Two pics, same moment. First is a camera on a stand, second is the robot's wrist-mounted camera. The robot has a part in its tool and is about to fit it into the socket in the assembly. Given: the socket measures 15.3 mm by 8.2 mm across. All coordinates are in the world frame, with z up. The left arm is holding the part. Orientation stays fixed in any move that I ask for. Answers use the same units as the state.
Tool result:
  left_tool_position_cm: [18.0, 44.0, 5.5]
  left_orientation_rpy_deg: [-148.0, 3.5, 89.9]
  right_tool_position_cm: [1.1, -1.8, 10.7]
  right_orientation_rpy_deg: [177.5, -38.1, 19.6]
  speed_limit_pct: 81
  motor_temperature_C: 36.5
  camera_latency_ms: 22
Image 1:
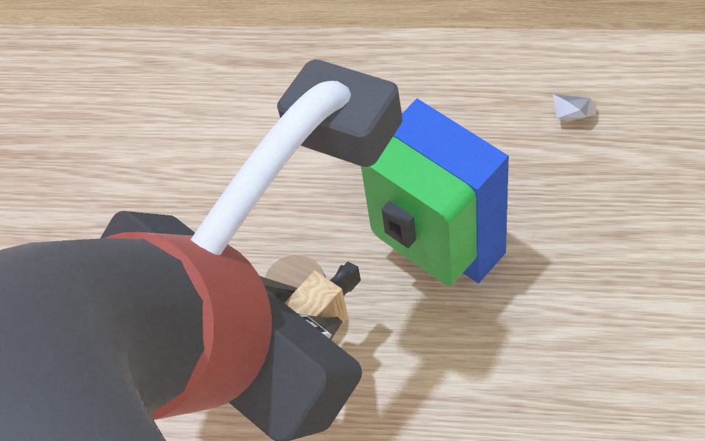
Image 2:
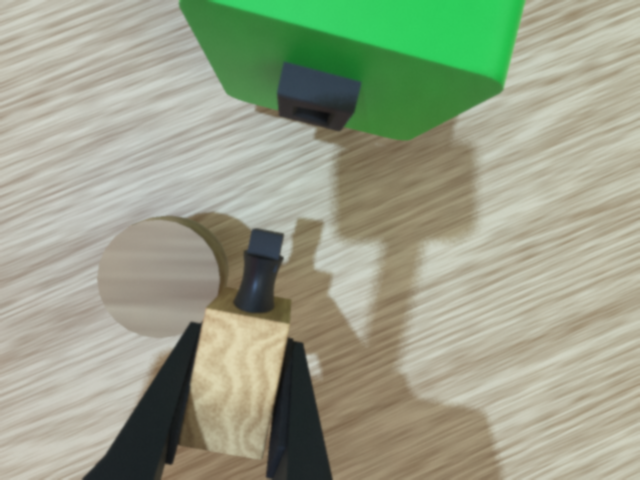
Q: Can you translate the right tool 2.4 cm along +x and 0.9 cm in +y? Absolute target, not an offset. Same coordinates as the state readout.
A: [3.5, -0.9, 10.7]
